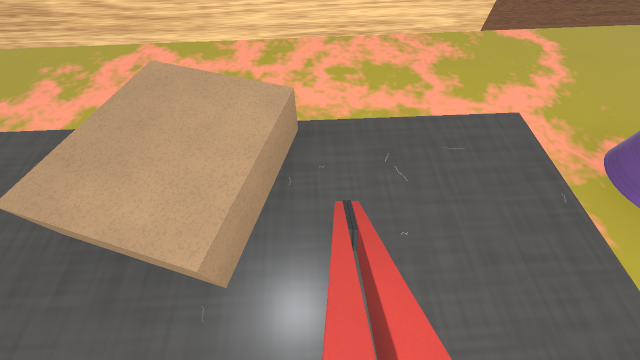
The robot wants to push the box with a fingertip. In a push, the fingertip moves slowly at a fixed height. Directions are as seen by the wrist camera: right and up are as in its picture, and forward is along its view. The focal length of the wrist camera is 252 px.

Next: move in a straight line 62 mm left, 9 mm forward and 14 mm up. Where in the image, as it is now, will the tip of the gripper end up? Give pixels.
(238, 181)

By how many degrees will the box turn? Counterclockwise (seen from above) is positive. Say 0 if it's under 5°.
0

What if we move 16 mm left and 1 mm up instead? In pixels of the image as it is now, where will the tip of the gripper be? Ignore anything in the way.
(316, 206)

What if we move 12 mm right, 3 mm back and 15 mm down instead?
(369, 237)
